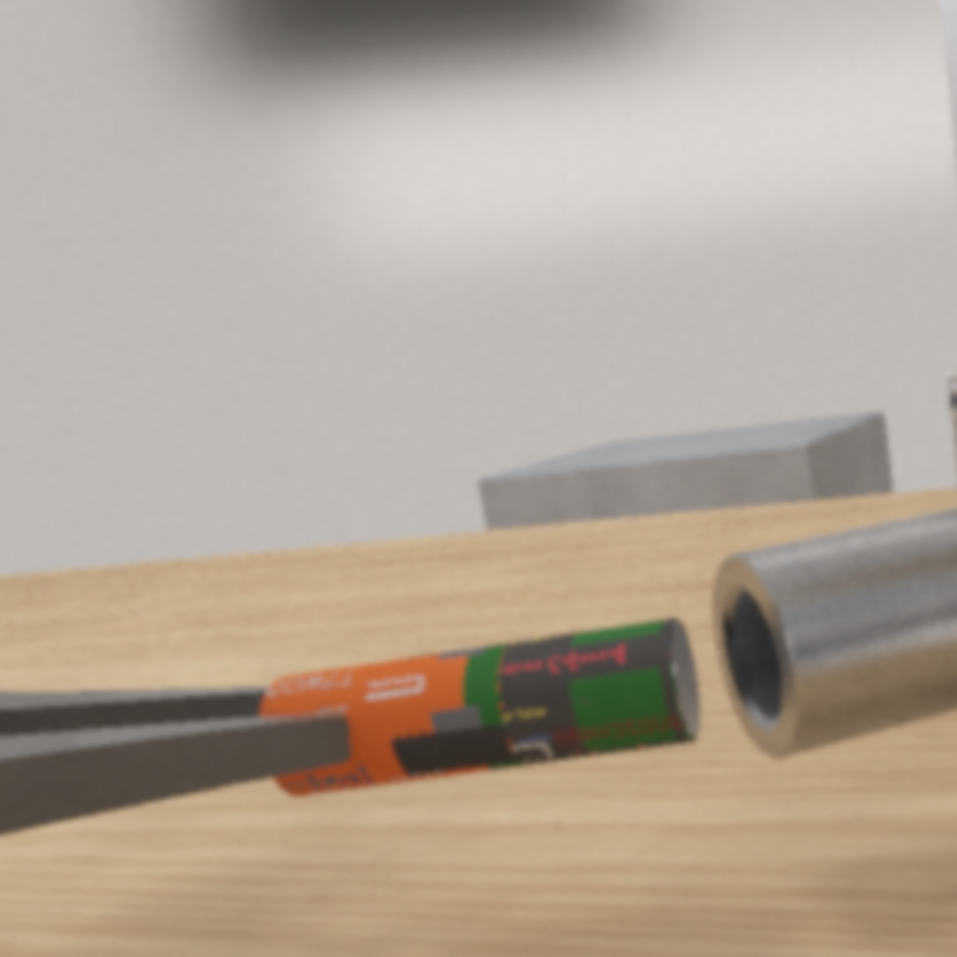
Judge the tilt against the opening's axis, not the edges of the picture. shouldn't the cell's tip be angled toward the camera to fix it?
no

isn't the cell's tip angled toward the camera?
yes

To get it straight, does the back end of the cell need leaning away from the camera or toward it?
Toward the camera

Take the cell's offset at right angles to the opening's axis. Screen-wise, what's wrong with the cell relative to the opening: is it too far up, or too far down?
It's too far down on the screen.

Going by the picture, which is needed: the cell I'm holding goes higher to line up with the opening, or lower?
higher

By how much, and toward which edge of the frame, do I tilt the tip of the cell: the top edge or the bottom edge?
5° toward the top edge

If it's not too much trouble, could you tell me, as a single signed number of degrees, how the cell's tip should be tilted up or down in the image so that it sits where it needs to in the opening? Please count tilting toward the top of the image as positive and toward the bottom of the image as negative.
+5°
